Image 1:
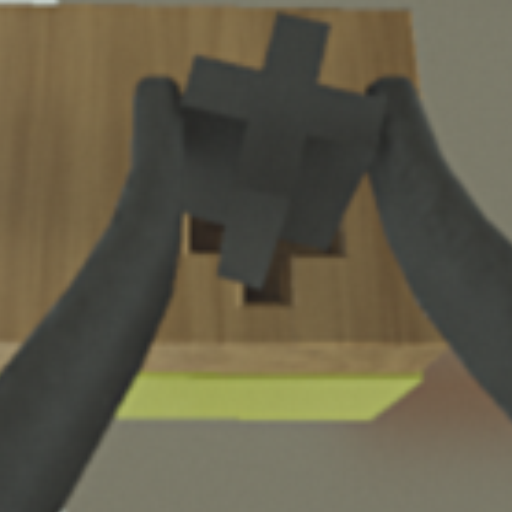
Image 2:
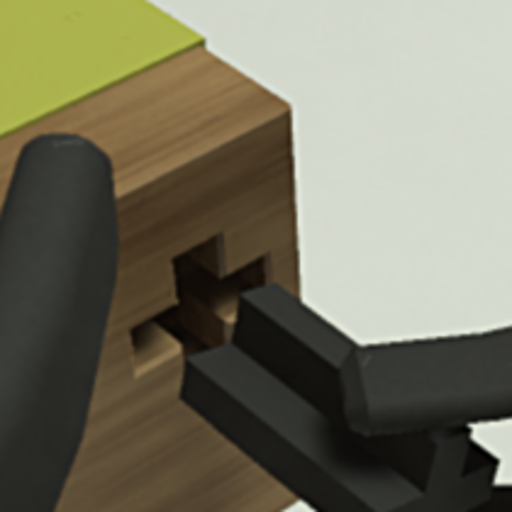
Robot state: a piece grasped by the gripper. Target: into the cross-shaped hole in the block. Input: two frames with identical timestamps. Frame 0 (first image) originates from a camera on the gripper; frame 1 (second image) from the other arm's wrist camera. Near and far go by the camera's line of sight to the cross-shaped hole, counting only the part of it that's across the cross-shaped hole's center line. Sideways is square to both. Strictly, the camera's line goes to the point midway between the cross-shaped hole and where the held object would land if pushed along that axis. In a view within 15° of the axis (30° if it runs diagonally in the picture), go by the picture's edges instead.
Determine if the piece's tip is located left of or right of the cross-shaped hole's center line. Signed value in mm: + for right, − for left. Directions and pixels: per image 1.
-2
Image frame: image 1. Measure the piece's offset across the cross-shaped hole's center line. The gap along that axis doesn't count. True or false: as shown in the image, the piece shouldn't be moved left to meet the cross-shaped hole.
True
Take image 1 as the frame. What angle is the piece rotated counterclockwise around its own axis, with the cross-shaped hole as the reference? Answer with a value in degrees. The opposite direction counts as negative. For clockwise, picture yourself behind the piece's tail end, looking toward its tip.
-15
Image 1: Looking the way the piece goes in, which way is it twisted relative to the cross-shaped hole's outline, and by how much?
Clockwise, 15°
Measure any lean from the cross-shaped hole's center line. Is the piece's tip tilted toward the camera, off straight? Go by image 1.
No.
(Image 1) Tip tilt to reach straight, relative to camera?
2° toward the camera.
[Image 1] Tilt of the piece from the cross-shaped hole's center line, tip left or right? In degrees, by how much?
1° right
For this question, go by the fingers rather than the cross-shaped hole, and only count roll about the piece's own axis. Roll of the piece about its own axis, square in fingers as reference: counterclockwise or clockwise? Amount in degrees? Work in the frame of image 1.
15° clockwise
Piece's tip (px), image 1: [256, 210]
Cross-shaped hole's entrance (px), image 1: [264, 228]
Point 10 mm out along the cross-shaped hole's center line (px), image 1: [273, 205]
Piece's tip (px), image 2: [244, 356]
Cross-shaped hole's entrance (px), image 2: [203, 313]
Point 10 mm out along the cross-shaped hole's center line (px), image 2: [250, 350]
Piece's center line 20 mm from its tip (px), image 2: [346, 435]
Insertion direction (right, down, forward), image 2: [-0.67, -0.45, 0.59]
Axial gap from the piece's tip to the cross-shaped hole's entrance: 8 mm
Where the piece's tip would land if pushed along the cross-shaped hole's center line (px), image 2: [205, 325]
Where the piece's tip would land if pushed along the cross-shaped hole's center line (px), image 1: [249, 229]
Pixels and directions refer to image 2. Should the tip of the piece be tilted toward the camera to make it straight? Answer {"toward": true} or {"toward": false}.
{"toward": false}
